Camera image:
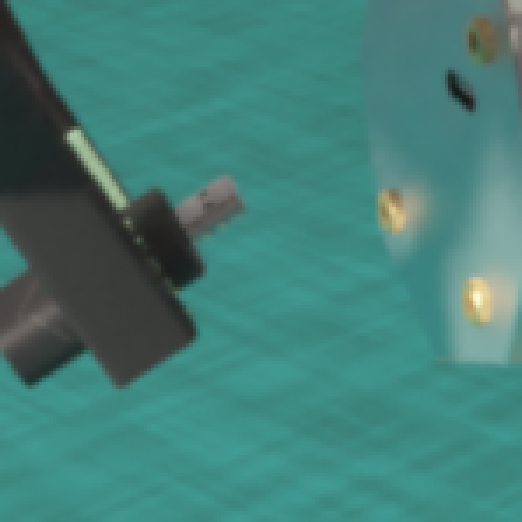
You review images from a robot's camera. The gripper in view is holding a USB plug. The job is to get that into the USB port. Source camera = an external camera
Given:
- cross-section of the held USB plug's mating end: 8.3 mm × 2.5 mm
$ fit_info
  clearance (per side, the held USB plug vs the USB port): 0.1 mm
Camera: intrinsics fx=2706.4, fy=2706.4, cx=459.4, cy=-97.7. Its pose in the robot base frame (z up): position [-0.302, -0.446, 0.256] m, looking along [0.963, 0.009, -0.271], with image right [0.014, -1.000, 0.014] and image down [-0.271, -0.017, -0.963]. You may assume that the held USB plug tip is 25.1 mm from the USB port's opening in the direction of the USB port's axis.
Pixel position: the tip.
(238, 191)
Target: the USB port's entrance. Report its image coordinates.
(461, 90)
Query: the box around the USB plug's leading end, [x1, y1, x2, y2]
[227, 173, 248, 210]
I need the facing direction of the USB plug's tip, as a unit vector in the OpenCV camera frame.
[0.84, -0.54, 0.09]
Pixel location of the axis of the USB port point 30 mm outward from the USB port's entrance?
(193, 122)
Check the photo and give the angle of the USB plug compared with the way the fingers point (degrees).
90 degrees
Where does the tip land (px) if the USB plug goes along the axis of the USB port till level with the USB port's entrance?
(458, 163)
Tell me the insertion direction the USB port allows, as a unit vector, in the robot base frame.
[0.37, -0.93, 0.00]
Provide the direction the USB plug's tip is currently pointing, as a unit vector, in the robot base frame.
[0.24, -0.83, 0.51]
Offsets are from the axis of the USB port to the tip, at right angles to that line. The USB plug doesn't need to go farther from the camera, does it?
No, it doesn't.
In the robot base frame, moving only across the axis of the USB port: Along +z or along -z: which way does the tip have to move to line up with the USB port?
+z
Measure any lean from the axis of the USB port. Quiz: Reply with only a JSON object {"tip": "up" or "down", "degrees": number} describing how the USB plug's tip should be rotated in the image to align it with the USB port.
{"tip": "down", "degrees": 26}
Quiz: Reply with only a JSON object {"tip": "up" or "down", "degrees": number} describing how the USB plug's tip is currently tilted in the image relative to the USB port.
{"tip": "up", "degrees": 26}
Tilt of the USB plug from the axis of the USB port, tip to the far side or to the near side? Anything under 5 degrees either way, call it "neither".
Near side
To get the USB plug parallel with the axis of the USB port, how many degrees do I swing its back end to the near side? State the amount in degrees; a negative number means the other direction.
17
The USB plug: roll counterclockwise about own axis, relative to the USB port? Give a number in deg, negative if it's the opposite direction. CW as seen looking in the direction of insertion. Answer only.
5
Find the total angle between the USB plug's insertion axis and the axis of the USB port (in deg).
31 degrees
